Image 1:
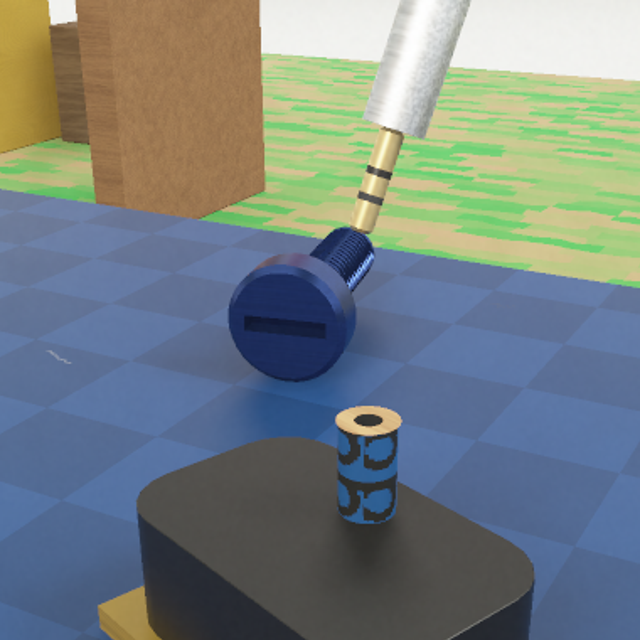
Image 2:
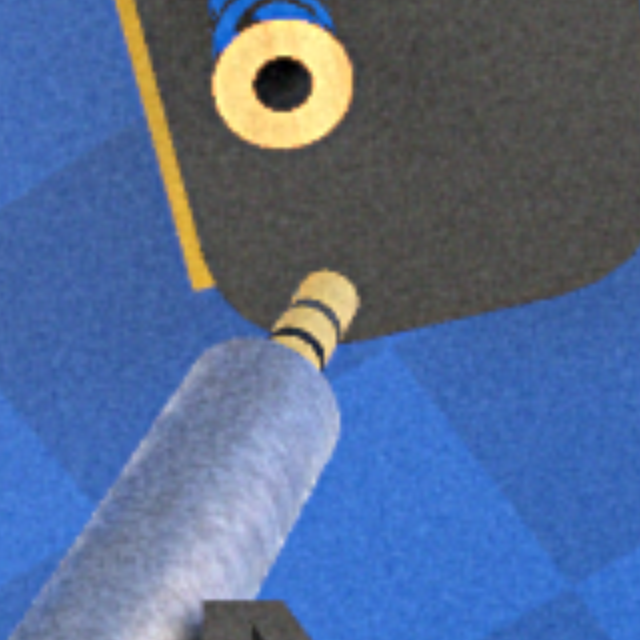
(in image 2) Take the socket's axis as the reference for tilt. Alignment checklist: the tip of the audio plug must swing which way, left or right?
left
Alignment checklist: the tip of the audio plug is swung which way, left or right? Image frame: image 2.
right
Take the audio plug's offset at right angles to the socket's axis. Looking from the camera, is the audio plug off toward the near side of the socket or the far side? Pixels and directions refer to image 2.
Far side
